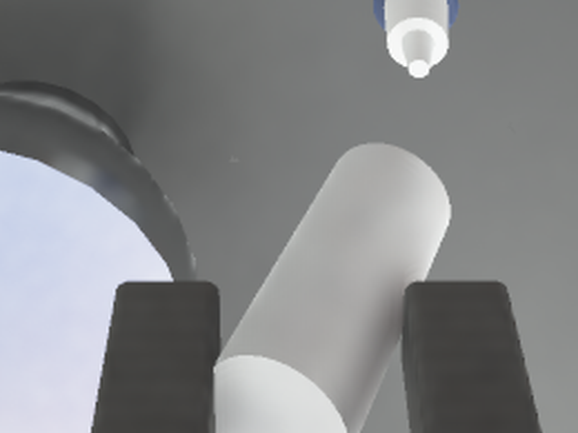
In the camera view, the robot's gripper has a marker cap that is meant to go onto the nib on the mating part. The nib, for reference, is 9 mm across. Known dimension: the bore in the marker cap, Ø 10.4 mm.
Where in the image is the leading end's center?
(390, 196)
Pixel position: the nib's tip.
(418, 68)
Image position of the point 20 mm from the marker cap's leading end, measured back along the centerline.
(325, 322)
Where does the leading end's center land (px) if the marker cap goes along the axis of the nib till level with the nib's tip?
(389, 70)
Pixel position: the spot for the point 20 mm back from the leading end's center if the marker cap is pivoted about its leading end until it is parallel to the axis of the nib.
(391, 343)
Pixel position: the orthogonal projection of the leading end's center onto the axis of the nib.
(425, 195)
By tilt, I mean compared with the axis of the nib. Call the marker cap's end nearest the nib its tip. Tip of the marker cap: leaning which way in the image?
Right
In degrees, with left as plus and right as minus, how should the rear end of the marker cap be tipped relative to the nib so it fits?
-18°
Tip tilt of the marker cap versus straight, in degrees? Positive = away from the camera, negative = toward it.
+4°
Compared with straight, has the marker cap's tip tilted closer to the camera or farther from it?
Farther from the camera.
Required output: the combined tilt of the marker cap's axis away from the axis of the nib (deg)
19
